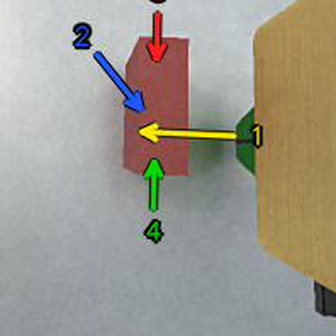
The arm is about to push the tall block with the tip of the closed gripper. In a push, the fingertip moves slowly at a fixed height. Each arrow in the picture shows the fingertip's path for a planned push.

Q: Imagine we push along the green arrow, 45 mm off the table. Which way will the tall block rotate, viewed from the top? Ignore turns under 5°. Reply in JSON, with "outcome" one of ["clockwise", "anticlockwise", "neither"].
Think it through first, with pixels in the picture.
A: The push goes from [153, 208] to [154, 161].
In the picture, it goes mostly up.
The center of mass is at [151, 111]. Projected to the push's height, it's at [155, 108].
The push's line passes through the center of mass.
Pushing up, through the center of mass, slides it with almost no turn.
Answer: {"outcome": "neither"}
